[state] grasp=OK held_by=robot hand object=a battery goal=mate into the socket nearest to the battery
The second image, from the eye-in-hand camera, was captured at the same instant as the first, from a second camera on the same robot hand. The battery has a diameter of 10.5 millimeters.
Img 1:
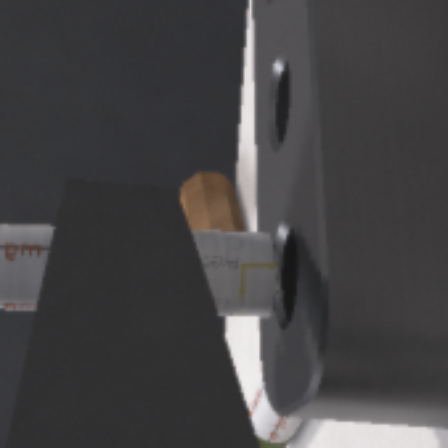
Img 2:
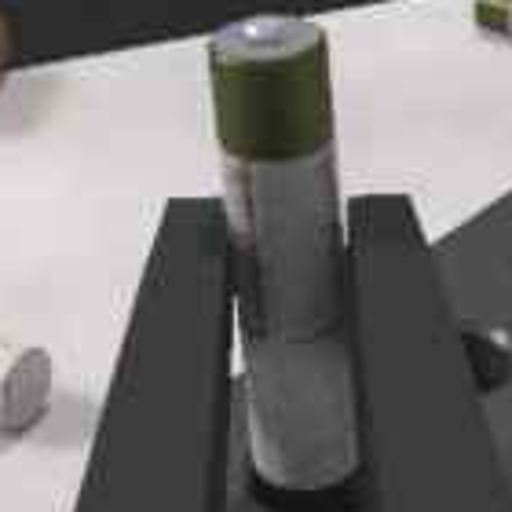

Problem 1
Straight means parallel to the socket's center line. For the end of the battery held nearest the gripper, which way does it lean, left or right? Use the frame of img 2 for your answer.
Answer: left
